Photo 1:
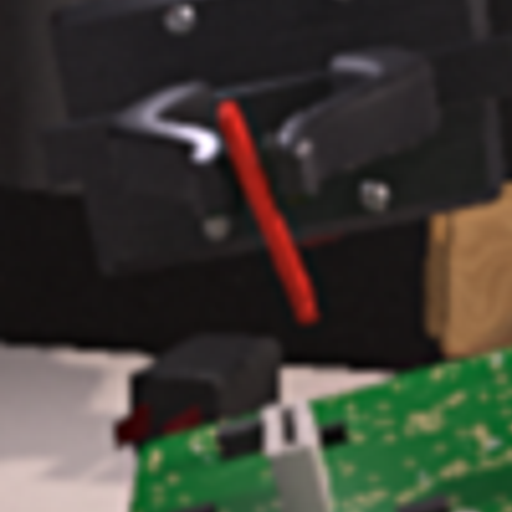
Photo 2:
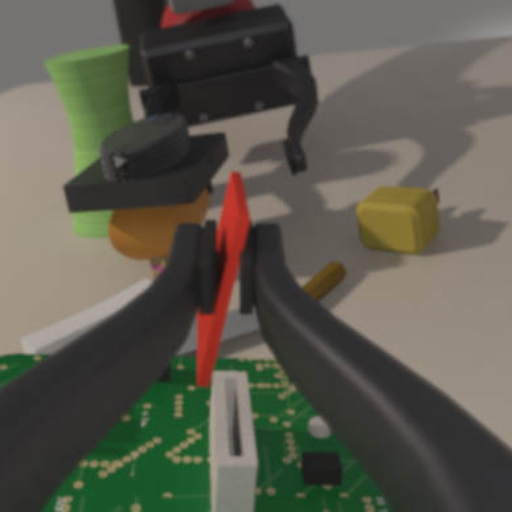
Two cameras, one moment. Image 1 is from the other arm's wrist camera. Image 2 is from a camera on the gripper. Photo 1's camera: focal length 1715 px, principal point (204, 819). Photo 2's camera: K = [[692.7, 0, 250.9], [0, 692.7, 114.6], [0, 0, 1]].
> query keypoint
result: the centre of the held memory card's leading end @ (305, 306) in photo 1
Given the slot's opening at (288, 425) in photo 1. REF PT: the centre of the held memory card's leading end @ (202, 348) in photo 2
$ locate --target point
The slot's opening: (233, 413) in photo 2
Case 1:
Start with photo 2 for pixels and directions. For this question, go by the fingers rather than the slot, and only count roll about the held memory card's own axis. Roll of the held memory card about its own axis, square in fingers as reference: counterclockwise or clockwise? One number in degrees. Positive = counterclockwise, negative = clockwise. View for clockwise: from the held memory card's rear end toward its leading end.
4
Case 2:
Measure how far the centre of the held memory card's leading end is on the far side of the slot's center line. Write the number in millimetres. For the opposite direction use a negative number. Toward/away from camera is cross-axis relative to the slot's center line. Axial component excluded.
-4.6
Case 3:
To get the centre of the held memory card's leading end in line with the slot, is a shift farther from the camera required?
yes
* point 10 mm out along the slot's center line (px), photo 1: (273, 365)
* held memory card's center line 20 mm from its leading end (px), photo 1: (256, 185)
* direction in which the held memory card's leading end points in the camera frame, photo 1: [0.41, 0.82, 0.41]
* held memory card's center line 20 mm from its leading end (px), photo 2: (225, 252)
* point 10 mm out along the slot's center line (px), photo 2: (236, 369)
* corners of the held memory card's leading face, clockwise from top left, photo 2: (196, 315), (206, 317), (208, 388), (196, 386)
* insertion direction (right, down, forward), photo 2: [-0.07, 0.97, 0.22]
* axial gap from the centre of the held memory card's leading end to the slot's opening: 16.9 mm
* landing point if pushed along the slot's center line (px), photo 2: (197, 426)
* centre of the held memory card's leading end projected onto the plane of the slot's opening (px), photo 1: (329, 408)
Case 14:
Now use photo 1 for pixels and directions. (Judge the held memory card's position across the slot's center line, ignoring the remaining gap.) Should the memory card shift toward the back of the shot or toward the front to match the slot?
Toward the front
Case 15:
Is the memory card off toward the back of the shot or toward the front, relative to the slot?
Toward the back
